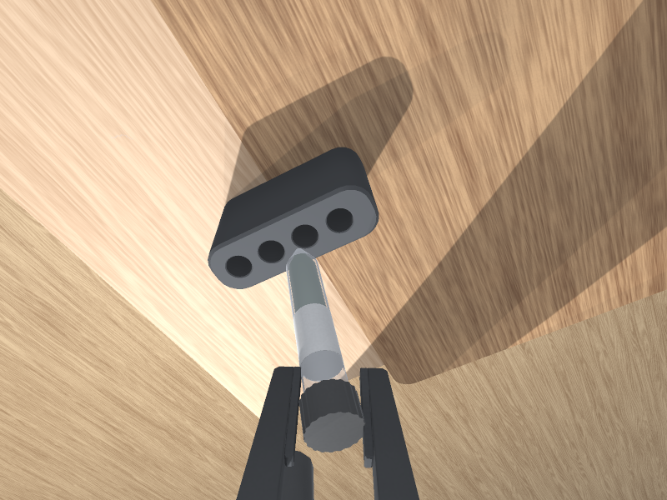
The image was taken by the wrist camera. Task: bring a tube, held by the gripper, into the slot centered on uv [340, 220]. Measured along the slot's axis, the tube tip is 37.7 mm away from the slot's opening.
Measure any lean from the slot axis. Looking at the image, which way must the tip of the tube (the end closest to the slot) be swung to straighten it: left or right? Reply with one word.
right
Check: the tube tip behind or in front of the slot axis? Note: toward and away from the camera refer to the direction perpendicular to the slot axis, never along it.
In front
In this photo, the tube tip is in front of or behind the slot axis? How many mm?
In front, 8.2 mm
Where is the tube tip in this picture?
(299, 251)
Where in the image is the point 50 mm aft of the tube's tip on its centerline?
(316, 337)
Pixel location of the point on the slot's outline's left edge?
(326, 221)
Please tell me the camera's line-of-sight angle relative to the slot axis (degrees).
29.2 degrees
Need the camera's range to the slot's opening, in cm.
21.1 cm
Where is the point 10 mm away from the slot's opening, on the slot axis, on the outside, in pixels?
(341, 230)
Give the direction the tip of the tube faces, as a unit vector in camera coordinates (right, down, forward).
[-0.17, -0.53, 0.83]
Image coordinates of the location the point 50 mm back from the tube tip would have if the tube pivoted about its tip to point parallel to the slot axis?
(298, 340)
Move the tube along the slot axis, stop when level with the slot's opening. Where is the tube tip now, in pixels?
(299, 208)
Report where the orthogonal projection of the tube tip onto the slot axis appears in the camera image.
(346, 264)
